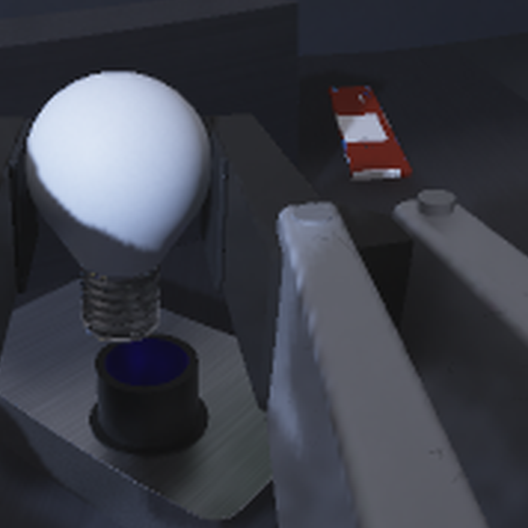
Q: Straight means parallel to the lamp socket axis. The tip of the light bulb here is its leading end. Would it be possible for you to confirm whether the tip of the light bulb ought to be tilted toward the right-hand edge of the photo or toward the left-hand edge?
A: It ought to be tilted toward the right-hand edge.
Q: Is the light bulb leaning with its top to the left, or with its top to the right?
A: Top to the right
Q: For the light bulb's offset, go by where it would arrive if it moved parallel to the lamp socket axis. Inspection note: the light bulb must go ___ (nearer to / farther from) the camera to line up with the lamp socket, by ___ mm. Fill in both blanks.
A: Farther from, 2.8 mm
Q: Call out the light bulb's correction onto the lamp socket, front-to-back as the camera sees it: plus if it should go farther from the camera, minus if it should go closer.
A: +2.8 mm
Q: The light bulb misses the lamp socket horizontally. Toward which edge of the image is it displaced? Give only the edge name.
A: left
